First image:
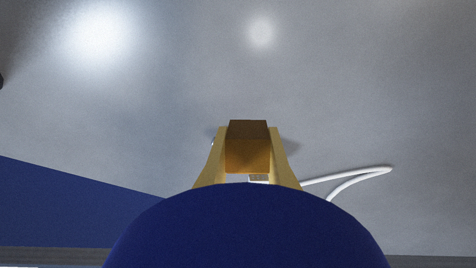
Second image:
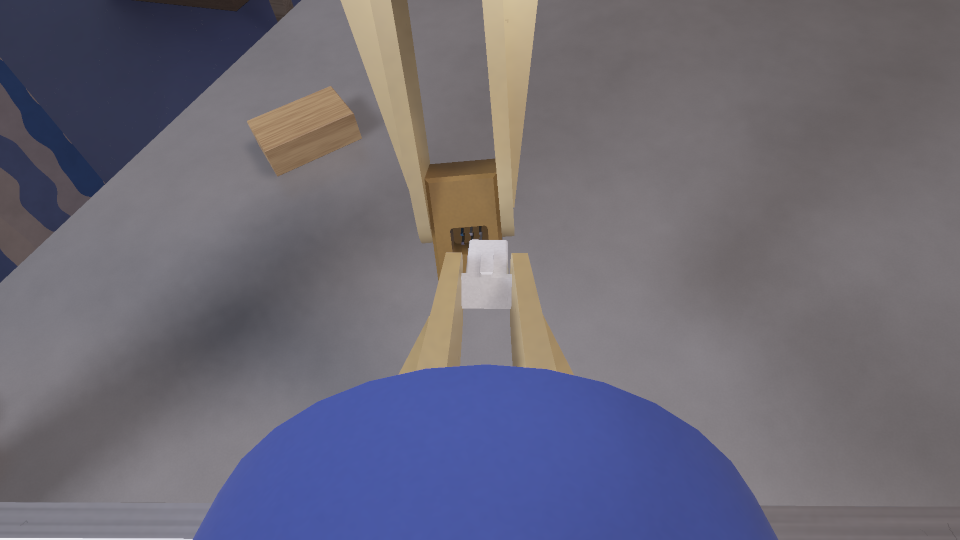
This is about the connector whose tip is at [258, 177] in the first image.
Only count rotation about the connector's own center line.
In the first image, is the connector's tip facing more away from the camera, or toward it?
Toward
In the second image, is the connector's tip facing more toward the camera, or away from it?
Away
